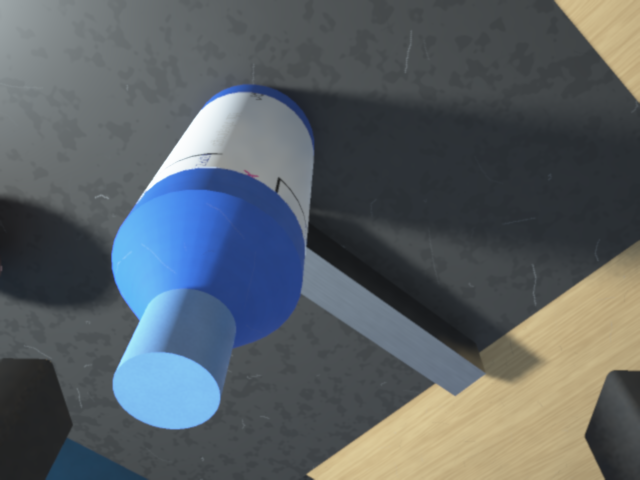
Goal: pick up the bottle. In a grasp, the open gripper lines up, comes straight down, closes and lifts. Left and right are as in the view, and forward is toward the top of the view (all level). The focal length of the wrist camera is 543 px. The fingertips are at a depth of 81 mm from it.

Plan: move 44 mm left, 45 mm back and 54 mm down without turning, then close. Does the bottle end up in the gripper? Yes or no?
Yes

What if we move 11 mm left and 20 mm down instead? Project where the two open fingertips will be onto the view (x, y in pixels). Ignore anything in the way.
[52, 309] and [487, 317]

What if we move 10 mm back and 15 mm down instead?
[113, 370] and [545, 378]

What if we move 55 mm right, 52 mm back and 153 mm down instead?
[366, 218] and [547, 221]

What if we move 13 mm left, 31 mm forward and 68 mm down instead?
[101, 74] and [446, 78]
